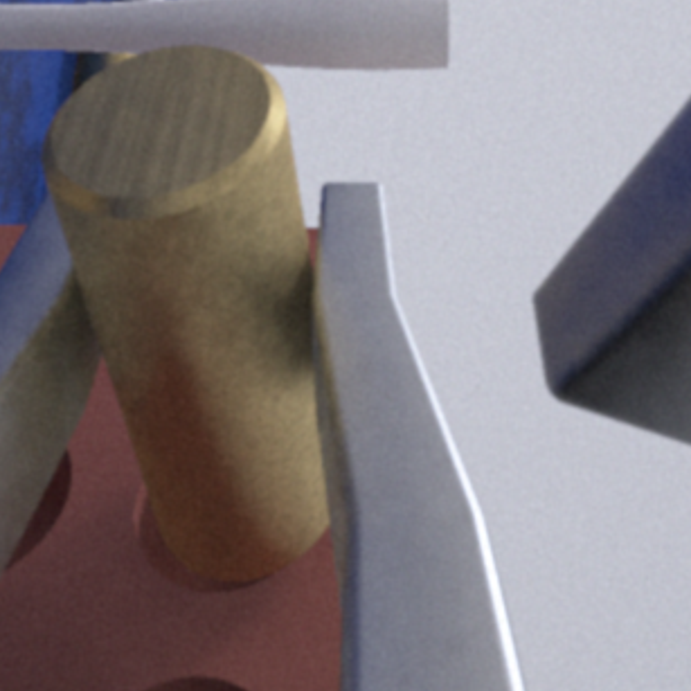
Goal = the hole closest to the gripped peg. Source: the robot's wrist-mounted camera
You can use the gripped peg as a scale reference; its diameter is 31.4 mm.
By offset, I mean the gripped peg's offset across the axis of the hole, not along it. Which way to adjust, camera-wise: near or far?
Far.
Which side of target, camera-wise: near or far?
Near.
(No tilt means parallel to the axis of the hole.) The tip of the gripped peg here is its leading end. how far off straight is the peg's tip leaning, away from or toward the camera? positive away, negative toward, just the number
+7°
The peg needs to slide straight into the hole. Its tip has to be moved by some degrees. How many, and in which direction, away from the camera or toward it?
7 degrees, toward the camera.
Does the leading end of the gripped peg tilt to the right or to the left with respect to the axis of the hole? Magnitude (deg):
right, 6°
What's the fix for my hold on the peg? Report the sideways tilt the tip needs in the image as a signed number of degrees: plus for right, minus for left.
-6°
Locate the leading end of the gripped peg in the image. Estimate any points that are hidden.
(251, 483)
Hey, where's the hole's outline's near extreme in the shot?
(233, 590)
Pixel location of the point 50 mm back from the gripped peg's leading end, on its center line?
(202, 278)
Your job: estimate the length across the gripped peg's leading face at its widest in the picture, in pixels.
183 px
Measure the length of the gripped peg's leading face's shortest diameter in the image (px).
155 px
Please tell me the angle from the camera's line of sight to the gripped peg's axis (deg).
32°
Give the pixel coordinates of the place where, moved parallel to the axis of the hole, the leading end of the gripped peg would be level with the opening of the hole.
(253, 518)
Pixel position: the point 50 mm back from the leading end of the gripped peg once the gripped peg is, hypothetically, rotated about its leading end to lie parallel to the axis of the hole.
(236, 241)
